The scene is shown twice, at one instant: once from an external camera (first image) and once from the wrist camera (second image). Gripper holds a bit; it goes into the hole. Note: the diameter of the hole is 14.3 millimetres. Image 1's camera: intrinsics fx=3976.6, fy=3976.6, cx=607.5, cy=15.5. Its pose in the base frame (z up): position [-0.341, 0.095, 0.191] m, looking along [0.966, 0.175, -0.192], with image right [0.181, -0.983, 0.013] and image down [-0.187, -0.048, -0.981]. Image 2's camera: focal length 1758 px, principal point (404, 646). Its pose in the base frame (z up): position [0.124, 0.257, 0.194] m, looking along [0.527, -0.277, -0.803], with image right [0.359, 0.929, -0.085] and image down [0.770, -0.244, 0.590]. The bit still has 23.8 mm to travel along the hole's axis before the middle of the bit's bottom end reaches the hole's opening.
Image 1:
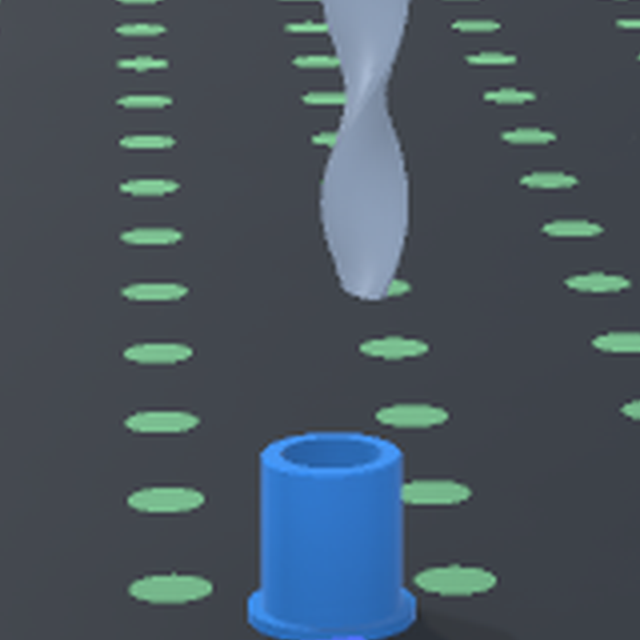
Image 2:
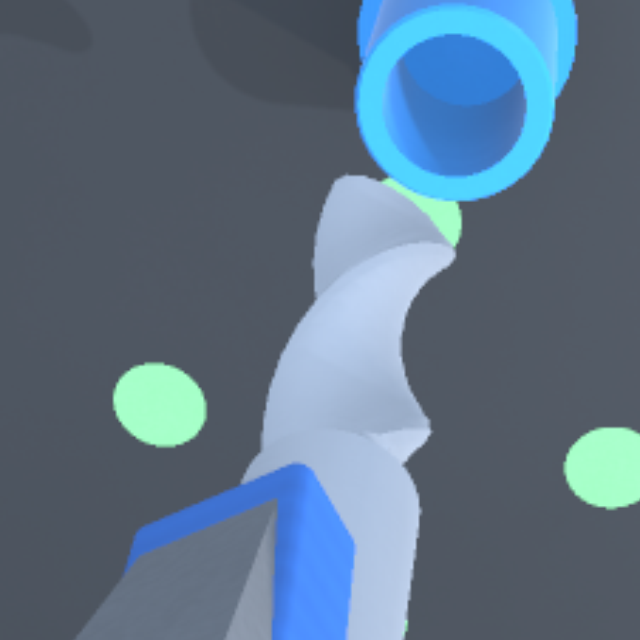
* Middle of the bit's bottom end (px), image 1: (364, 288)
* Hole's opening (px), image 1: (331, 453)
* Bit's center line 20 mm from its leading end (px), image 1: (365, 147)
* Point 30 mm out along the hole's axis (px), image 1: (331, 244)
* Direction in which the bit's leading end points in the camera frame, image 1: [-0.01, 0.98, 0.18]
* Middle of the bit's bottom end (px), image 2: (391, 221)
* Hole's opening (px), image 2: (454, 107)
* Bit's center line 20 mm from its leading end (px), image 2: (369, 323)
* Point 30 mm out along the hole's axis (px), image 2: (432, 229)
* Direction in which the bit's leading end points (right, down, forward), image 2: [0.08, -0.60, 0.80]
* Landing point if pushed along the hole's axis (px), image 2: (412, 126)
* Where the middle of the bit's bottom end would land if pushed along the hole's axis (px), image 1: (364, 454)

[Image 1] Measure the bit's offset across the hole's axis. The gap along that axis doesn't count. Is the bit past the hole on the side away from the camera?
No

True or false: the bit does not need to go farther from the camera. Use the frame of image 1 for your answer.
False

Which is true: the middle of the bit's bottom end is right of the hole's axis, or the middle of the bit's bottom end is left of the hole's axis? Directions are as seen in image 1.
Right

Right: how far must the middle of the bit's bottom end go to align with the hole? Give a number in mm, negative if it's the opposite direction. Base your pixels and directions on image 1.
-4.5
